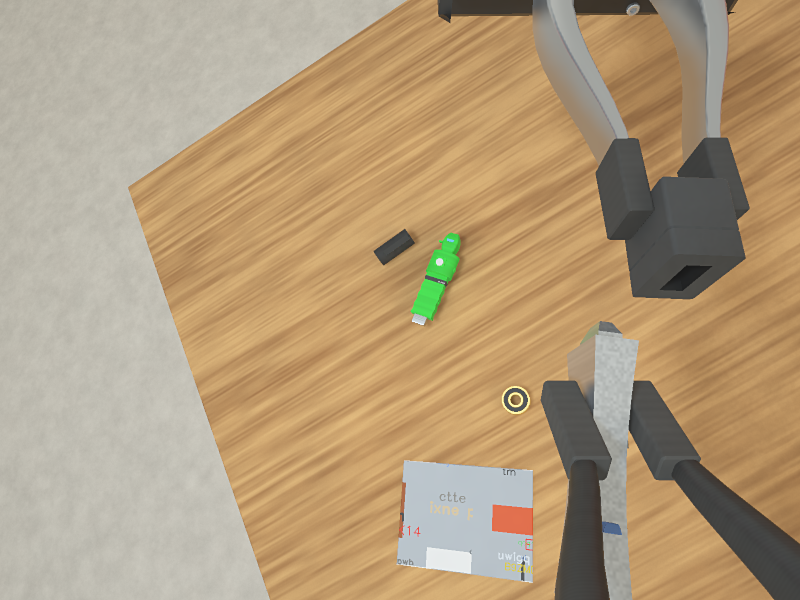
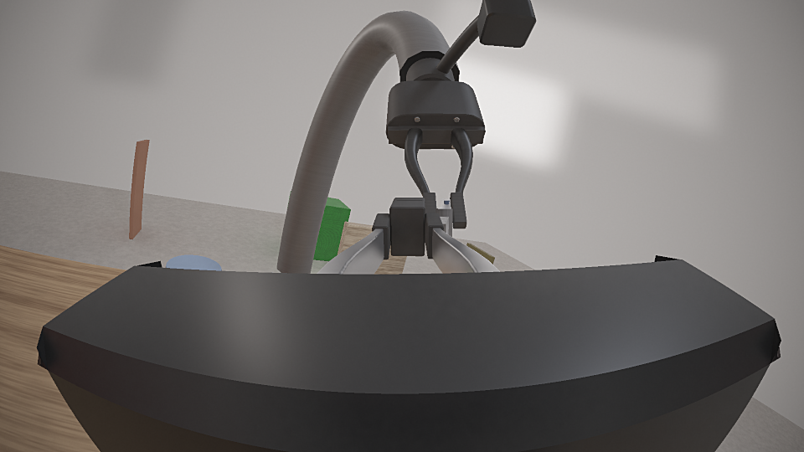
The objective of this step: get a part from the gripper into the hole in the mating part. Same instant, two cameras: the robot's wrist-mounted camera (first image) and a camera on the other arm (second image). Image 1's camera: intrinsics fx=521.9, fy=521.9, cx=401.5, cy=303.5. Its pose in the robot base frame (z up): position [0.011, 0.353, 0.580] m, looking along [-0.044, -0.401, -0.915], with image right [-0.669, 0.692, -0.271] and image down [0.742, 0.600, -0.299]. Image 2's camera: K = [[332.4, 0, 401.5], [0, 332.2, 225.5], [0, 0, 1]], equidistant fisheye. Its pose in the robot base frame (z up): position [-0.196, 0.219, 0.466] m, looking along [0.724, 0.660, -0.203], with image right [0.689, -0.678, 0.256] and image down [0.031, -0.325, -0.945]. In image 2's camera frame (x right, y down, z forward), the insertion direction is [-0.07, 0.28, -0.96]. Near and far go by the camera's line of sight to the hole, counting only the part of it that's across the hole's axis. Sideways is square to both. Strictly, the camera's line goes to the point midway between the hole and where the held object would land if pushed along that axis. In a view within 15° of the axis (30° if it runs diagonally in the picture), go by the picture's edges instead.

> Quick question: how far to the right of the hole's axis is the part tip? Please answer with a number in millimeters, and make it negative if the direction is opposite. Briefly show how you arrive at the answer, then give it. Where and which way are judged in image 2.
Tip at [443, 230], hole at [409, 220]
Gap along the axis ≈ 11.0 mm
Pushed straight in, it lands at [444, 235]
Its miss has a component of 34.5 px to the right
Scale that way ≈ 1.69 px/mm
Offset = 34.5 / 1.69 = 20.4 mm
=> +20.4
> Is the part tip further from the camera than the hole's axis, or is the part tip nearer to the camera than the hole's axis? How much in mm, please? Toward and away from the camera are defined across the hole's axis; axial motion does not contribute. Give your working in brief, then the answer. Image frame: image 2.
Image 2: tip at [443, 230], hole at [409, 220]
Image 1: tip at [600, 325], hole at [684, 278]
Let g be the gap along the axis, d the offset away from image 2's camera, and s the offset to the right in image 2
s ≈ 20.4 mm
In image 2 it looks -2.4 mm out along the axis: 0.27 g - 0.94 d + 0.19 s = -2.4
In image 1 it looks 9.3 mm out along the axis: 0.92 g + 0.34 d - 0.2 s = 9.3
Solving: g = 10.9 mm, d = 9.8 mm
=> 9.8 mm further
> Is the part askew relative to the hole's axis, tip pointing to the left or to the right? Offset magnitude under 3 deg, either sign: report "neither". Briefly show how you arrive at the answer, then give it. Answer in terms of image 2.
Tip at [443, 230]
50 mm back along its center line: [446, 217]
If it were straight, that would be at [440, 211]
The difference has a component of 6.3 px to the right
At about 1.29 px/mm, that's 6.3 / 1.29 = 4.9 mm
Its tail end leans asin(4.9 / 50) = 6° that way, so its tip points to the left
=> Left
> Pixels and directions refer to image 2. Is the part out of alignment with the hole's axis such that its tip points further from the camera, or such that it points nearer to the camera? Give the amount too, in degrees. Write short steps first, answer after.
Tip at [443, 230]
50 mm back along its center line: [446, 217]
If it were straight, that would be at [440, 211]
The difference has a component of 6.4 px further from the camera
At about 1.25 px/mm, that's 6.4 / 1.25 = 5.1 mm
Its tail end leans asin(5.1 / 50) = 6° that way, so its tip points nearer to the camera
=> 6 deg nearer
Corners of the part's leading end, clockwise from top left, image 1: [590, 328], [599, 320], [611, 322], [601, 329]
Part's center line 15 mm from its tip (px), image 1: [598, 377]
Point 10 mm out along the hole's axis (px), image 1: [690, 312]
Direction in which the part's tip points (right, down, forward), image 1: [0.14, -0.95, 0.29]
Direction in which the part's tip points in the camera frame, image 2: [-0.17, 0.18, -0.97]
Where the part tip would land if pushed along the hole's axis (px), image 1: [596, 289]
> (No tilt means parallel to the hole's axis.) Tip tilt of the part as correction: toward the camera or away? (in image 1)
As correction, the tip should be tilted 3° away from the camera.
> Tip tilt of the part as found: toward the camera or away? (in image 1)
As found, the tip is tilted 3° toward the camera.
